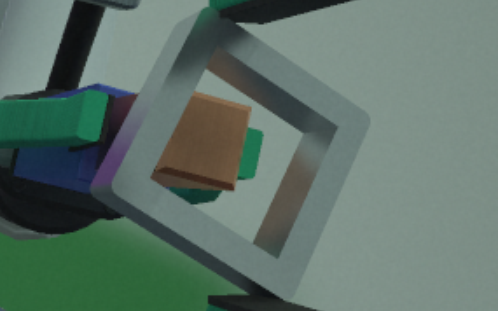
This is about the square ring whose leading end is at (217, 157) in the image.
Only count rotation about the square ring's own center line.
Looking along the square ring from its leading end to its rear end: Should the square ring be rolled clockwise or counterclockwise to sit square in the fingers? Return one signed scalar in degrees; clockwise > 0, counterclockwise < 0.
31
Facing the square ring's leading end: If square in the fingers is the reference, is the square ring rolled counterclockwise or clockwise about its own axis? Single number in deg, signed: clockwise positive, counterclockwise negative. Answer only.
-31
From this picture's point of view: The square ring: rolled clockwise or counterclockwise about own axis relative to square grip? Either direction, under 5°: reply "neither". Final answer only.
clockwise
